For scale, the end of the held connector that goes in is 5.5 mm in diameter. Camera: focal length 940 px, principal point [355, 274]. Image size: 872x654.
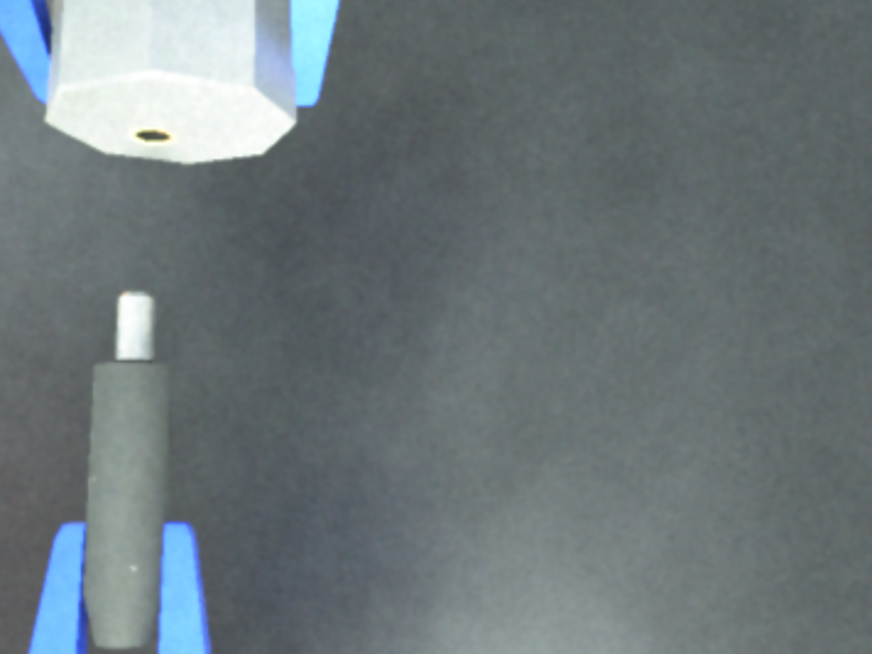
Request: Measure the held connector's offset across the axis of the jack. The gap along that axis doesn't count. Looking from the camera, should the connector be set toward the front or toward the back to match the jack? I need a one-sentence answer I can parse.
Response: It should be set toward the back.

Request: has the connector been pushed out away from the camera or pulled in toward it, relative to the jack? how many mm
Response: pulled in toward the camera, 6.7 mm

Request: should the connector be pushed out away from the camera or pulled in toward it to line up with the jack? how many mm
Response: pushed out away from the camera, 6.7 mm

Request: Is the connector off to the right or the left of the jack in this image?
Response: The left

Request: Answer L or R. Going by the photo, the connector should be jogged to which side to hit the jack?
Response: R
